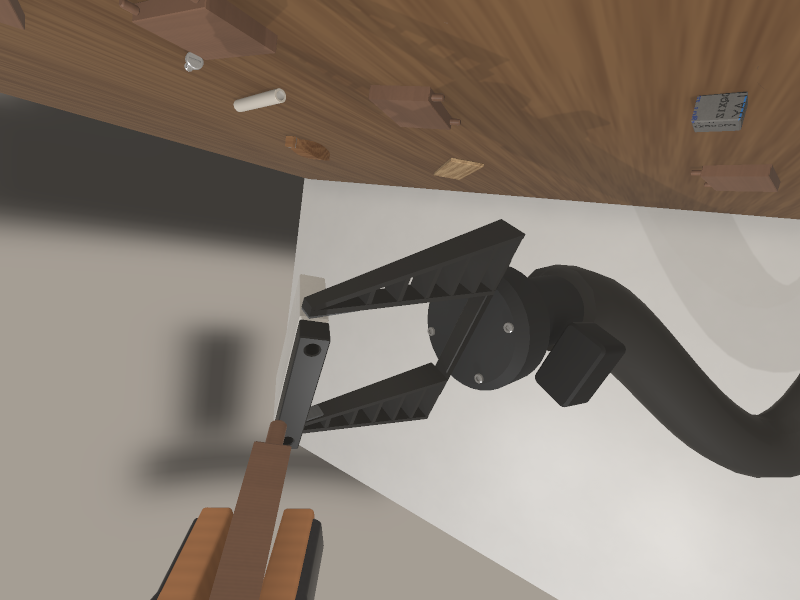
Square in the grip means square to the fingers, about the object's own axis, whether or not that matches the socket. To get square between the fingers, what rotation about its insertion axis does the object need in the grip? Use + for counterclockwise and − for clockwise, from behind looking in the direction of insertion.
16°
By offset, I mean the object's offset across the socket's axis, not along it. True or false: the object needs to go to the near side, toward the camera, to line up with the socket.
False
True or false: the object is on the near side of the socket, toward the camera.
True
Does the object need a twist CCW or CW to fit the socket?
It needs a 3° twist CW.
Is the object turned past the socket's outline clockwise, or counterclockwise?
counterclockwise
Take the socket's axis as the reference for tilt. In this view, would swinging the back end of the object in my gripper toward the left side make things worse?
Yes
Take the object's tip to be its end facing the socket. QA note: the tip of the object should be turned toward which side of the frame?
Left
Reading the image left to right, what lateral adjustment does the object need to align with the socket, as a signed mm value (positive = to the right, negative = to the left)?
+7 mm
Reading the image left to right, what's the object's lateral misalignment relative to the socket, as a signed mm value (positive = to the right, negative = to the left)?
-7 mm
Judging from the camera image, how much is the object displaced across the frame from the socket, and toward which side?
7 mm toward the left
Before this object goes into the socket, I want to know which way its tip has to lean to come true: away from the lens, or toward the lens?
Away from the lens
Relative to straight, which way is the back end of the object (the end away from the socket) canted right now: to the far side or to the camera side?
Far side
